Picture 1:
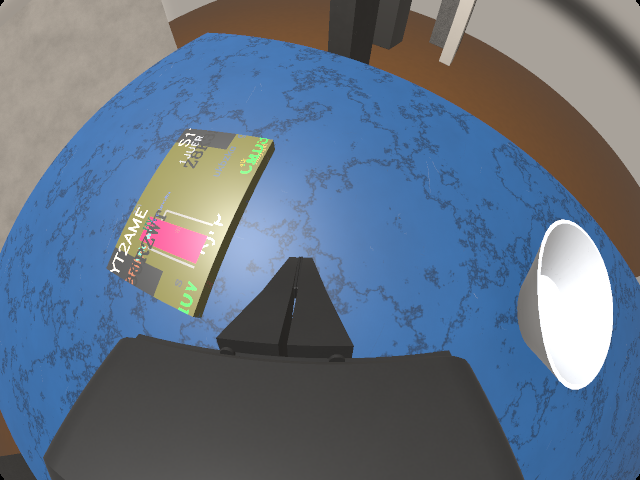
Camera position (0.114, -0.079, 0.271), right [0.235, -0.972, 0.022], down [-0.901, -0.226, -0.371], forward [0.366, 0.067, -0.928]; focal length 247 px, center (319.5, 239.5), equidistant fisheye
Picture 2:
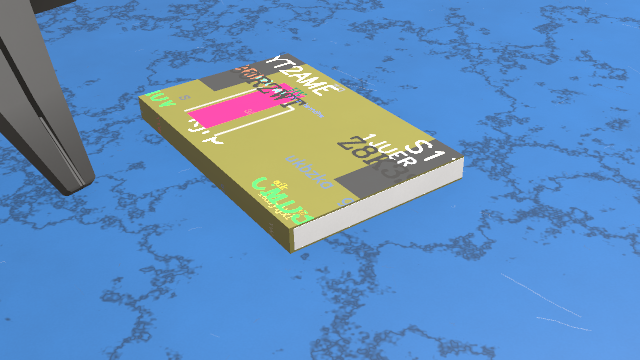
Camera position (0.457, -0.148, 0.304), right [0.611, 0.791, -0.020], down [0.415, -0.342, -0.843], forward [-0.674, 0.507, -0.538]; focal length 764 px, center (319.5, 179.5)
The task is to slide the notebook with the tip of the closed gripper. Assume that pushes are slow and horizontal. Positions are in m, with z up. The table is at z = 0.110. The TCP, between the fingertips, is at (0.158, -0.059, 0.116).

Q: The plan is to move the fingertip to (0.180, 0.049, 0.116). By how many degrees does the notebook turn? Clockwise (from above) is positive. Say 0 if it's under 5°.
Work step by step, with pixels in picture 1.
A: The push goes from (301, 261) to (181, 202).
In picture 1, it goes mostly left.
The center of mass is at (186, 204).
The push's line passes through the center of mass.
Pushing left, through the center of mass, slides it with almost no turn.
Answer: 0

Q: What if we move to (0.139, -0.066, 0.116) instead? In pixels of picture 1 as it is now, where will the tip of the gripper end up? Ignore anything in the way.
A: (303, 292)
